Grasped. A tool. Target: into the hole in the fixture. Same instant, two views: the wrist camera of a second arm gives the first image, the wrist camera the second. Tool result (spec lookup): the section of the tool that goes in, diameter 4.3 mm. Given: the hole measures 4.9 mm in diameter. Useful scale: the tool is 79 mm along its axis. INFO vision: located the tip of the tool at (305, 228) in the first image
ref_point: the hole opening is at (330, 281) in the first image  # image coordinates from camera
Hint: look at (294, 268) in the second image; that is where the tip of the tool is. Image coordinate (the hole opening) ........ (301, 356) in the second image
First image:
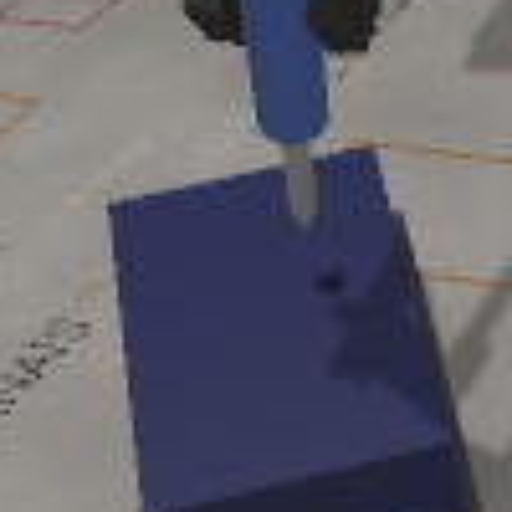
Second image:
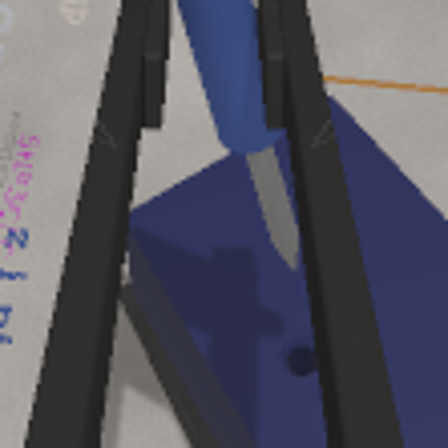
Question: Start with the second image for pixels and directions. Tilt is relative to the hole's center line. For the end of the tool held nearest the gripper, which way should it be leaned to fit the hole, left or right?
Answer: right

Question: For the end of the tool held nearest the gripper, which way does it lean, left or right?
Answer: left

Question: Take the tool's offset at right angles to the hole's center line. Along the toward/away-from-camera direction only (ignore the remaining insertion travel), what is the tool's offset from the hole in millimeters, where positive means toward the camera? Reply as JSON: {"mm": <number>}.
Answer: {"mm": -3}

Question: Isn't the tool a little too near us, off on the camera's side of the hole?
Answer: No

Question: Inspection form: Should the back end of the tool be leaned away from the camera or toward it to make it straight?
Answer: The back end should be leaned 5° toward the camera.

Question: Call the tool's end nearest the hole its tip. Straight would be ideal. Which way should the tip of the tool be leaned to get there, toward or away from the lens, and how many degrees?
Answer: Away from the lens, 5°
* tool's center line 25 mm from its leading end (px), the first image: (294, 133)
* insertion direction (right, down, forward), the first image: [0.04, 0.65, 0.76]
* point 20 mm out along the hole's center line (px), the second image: (294, 270)
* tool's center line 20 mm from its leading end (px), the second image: (265, 171)
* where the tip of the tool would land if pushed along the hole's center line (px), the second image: (300, 338)
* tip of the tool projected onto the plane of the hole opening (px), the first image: (323, 293)

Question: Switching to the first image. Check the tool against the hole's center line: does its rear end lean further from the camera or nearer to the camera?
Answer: nearer

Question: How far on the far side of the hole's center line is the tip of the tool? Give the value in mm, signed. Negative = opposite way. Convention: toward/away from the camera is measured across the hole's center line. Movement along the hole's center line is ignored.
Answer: -3

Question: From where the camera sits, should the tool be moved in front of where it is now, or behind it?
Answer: behind
